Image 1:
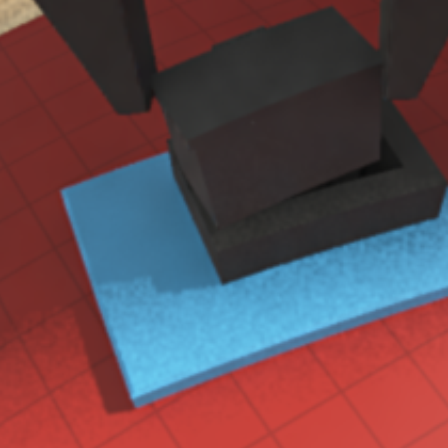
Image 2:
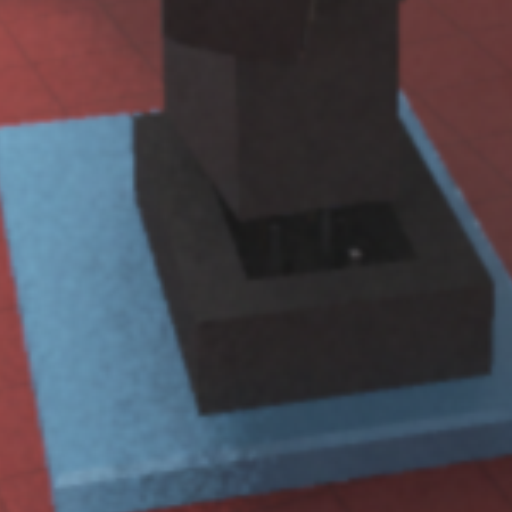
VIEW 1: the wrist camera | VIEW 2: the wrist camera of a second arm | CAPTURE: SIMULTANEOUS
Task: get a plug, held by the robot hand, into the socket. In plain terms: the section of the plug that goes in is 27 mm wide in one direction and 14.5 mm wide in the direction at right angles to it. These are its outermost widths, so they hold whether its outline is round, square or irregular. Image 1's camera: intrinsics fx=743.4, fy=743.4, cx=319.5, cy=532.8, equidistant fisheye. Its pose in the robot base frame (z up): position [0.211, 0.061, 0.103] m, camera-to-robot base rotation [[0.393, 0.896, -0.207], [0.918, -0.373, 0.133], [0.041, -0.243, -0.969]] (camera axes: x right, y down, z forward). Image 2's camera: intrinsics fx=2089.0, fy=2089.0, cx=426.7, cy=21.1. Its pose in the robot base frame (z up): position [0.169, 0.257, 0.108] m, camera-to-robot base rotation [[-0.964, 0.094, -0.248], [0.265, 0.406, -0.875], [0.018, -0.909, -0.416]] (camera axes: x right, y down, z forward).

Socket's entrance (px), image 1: (305, 156)
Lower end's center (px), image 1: (279, 163)
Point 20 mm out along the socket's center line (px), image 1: (309, 62)
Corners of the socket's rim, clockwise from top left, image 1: (207, 149), (364, 107), (404, 167), (239, 214)
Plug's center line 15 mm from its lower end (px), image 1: (268, 95)
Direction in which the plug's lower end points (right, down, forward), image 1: [0.05, 0.22, 0.97]
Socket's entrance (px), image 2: (300, 192)
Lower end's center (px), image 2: (275, 154)
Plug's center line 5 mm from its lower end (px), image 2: (274, 104)
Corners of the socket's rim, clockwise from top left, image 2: (193, 133), (345, 116), (418, 259), (247, 281)
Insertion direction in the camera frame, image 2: [-0.02, 0.91, 0.42]
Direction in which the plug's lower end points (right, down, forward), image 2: [-0.01, 0.94, 0.33]
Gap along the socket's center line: 1.5 mm
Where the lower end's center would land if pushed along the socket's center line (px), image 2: (275, 169)
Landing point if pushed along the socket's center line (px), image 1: (279, 169)
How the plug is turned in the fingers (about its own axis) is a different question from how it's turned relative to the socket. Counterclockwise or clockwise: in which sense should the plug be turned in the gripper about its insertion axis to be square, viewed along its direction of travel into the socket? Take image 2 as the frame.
Clockwise
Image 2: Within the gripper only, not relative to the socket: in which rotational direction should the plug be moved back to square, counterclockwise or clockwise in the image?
Clockwise
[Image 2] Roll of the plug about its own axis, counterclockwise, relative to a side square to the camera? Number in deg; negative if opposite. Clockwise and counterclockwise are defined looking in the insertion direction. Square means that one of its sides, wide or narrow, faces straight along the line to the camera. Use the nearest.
16
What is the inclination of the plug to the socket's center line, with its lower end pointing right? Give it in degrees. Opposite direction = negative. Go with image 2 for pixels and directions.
0
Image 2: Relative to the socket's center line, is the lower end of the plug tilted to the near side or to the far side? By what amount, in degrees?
Near side, 5°
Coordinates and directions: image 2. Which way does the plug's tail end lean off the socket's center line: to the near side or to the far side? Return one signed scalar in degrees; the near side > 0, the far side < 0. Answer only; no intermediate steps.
-5
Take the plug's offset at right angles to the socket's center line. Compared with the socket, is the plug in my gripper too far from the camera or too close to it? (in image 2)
It's too far from the camera.
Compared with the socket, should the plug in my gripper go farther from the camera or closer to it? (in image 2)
It should go closer to the camera.
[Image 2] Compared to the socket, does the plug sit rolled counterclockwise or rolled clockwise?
Counterclockwise
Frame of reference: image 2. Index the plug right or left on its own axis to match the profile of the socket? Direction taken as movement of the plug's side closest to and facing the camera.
Left
